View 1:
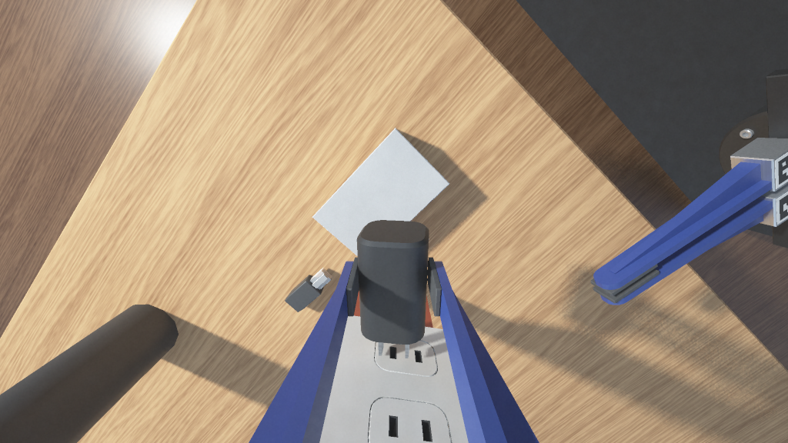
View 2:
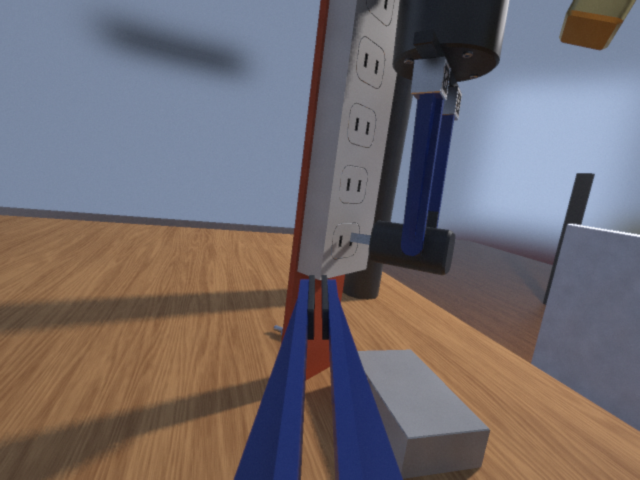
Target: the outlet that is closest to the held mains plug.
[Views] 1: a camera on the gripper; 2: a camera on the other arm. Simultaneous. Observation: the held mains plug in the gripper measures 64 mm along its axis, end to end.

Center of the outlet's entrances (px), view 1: (405, 354)
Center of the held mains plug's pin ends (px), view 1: (394, 352)
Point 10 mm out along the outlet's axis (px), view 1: (409, 337)
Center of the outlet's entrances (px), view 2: (346, 240)
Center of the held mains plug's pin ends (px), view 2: (354, 237)
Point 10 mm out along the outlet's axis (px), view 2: (358, 243)
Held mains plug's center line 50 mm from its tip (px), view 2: (427, 249)
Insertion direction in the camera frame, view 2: [-0.75, -0.21, 0.63]
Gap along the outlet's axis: 2.2 mm
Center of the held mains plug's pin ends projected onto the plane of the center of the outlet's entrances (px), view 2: (351, 236)
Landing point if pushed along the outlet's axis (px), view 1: (393, 356)
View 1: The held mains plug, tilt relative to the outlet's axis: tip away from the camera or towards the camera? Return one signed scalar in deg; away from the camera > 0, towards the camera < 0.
5
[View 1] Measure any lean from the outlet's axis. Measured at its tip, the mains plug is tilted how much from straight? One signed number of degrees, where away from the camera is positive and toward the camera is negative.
+5°
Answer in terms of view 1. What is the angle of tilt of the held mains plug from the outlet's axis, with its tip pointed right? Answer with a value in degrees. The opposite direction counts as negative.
10
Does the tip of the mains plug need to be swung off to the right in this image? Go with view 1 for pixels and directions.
No.
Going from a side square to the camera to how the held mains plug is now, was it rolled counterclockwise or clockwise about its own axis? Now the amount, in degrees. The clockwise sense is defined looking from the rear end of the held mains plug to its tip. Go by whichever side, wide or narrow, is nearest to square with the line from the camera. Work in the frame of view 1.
Clockwise, 7°
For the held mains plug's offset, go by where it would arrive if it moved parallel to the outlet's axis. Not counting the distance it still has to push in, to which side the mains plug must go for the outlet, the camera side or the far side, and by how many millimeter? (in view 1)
To the far side, 3.6 mm.
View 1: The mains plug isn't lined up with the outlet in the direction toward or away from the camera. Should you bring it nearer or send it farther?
Farther
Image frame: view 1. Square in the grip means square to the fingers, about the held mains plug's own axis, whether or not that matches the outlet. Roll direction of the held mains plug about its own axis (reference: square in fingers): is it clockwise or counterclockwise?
Clockwise
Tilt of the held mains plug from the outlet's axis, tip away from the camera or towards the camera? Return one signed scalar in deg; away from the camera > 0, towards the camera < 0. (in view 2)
-10
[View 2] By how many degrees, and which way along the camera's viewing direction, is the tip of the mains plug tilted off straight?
10° toward the camera
